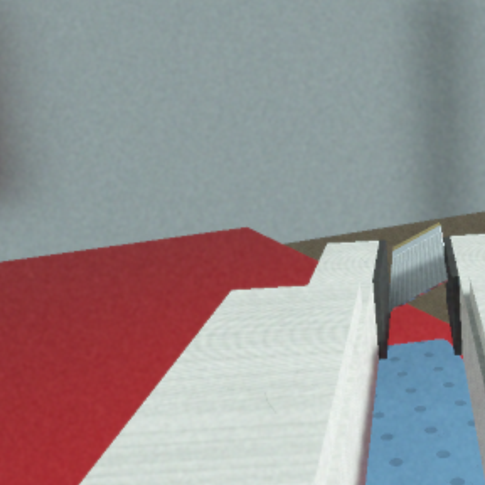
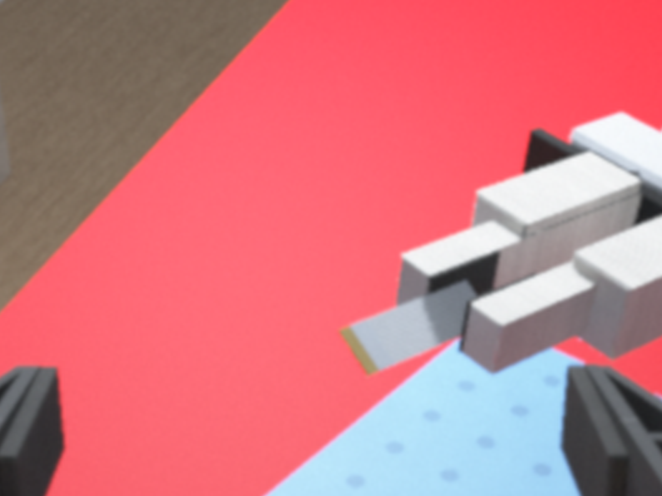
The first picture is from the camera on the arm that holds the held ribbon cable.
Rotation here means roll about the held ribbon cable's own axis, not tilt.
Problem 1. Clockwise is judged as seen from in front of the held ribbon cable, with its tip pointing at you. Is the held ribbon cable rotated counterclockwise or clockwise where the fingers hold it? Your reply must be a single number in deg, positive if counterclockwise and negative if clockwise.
-26.1
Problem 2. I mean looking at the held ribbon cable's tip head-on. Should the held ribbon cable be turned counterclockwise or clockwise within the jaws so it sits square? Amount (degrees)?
Counterclockwise, 26.1°
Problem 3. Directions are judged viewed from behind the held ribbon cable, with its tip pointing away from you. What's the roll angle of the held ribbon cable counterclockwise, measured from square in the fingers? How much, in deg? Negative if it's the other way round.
26.1
